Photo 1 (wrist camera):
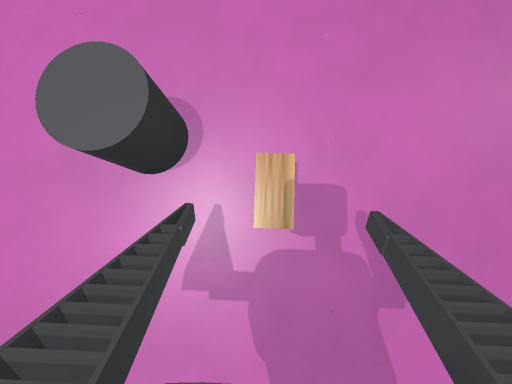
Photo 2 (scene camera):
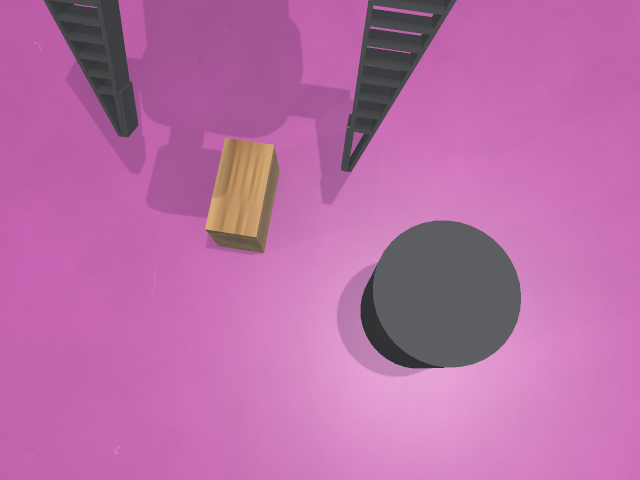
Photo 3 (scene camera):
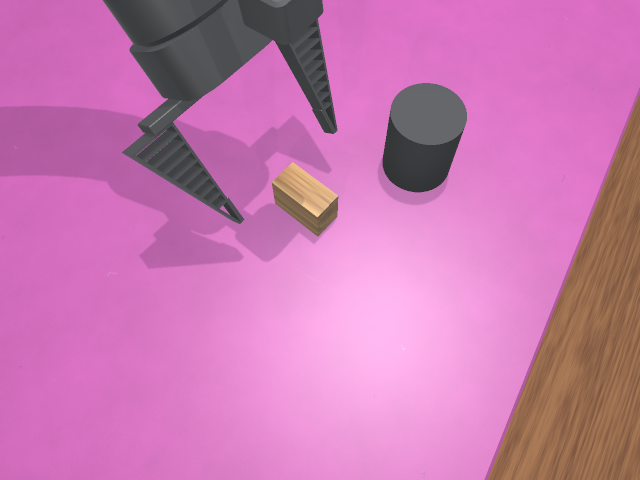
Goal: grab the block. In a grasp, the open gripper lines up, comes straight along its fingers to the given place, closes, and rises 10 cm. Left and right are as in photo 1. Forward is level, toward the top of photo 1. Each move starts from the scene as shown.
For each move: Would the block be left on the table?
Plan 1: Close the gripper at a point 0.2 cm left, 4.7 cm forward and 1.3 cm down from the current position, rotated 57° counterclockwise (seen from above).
Yes
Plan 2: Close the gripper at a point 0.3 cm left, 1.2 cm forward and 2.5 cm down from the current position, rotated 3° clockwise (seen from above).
No
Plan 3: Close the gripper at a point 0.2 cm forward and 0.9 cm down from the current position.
No
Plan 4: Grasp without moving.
Yes
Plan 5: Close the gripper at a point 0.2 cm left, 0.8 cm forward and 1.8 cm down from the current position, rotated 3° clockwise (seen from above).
No
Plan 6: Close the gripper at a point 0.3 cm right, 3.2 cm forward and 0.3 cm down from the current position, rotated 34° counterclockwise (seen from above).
Yes
